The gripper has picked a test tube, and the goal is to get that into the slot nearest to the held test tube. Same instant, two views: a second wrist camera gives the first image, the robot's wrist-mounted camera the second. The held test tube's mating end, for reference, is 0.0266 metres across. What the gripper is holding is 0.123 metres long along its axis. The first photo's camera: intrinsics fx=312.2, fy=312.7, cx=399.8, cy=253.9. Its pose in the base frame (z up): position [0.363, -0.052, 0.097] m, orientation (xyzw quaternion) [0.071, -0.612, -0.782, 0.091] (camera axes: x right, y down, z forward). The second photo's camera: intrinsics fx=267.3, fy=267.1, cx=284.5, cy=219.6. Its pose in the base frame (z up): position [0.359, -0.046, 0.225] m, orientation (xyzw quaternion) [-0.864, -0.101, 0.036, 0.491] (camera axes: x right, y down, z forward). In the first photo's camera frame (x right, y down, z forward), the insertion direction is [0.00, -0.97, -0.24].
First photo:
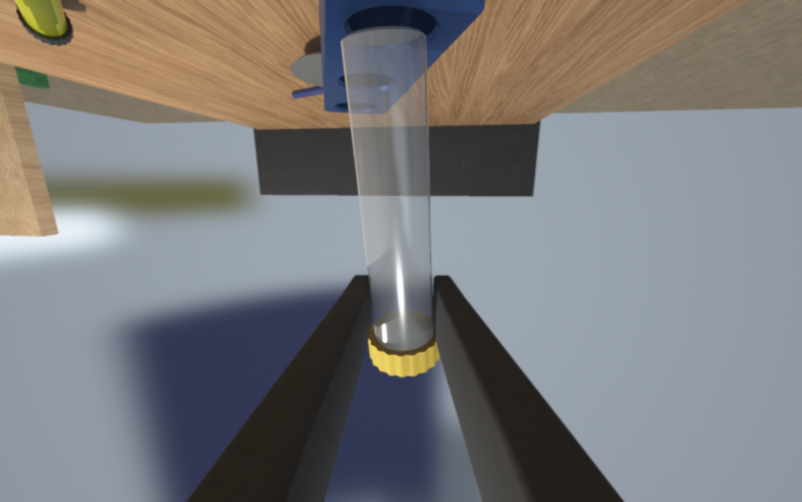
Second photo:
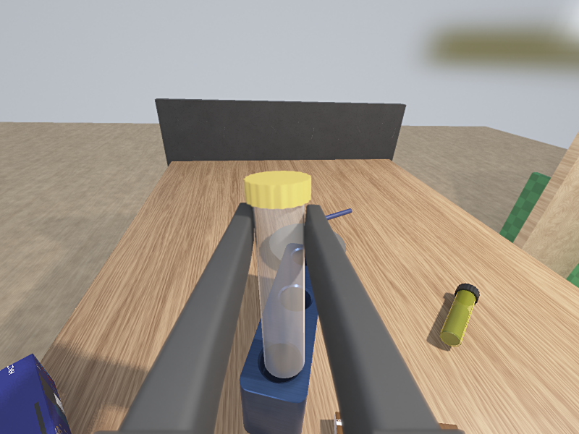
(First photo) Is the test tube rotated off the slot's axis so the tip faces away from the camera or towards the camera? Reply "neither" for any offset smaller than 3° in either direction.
towards
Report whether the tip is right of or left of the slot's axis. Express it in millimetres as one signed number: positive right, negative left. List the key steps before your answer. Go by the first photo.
Tip at (383, 36), slot at (392, 30)
Gap along the axis ≈ 2.3 mm
Pushed straight in, it lands at (383, 28)
Its miss has a component of 9.1 px left
Scale that way ≈ 3.2 px/mm
Offset = 9.1 / 3.2 = 2.8 mm
So: -2.8
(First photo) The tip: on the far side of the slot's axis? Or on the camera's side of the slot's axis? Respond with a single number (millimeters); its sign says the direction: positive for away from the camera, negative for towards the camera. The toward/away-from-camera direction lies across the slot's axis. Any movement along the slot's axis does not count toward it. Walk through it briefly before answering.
The first photo: tip at (383, 36), slot at (392, 30)
The second photo: tip at (284, 360), slot at (280, 360)
Let g be the gap along the axis, d the offset away from the first photo's camera, and s the offset to the right in the first photo
s ≈ -2.9 mm
In the first photo it looks 1.5 mm out along the axis: 0.93 g + 0.37 d = 1.5
In the second photo it looks -0.2 mm out along the axis: 0.52 g + 0.85 d - 0.01 s = -0.2
Solving: g = 2.3 mm, d = -1.7 mm
So: -1.7
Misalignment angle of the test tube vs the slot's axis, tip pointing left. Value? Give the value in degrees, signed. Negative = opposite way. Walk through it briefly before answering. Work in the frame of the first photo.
Tip at (383, 36)
50 mm back along its center line: (394, 195)
If it were straight, that would be at (385, 199)
The difference has a component of 9.3 px right
At about 2.76 px/mm, that's 9.3 / 2.76 = 3.4 mm
Its rear end leans asin(3.4 / 50) = 4° that way, so its tip points left
So: 4
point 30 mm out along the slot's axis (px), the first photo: (392, 132)
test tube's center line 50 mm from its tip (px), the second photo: (282, 298)
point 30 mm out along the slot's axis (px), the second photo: (281, 331)
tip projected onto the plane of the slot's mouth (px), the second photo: (284, 362)
